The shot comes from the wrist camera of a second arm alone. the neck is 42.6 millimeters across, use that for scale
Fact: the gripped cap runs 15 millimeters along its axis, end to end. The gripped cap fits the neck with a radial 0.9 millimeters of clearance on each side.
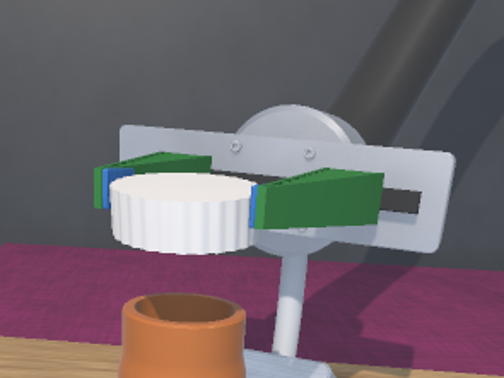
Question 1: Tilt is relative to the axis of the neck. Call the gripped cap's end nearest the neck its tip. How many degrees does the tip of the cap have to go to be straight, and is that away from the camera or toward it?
6°, toward the camera

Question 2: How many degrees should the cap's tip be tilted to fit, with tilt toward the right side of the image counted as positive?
-3°

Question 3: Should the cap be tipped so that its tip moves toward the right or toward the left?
Its tip should move toward the left.

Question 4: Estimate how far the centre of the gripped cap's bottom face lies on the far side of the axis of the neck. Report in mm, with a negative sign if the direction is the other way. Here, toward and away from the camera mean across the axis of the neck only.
-3
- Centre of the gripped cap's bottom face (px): (188, 232)
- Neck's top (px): (185, 307)
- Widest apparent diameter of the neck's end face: 119 px
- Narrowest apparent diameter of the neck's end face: 32 px
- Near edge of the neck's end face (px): (184, 325)
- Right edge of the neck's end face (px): (243, 310)
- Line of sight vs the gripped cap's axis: 75°
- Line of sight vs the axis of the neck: 74°
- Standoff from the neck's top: 26 mm
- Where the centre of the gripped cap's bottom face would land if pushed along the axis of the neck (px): (185, 310)
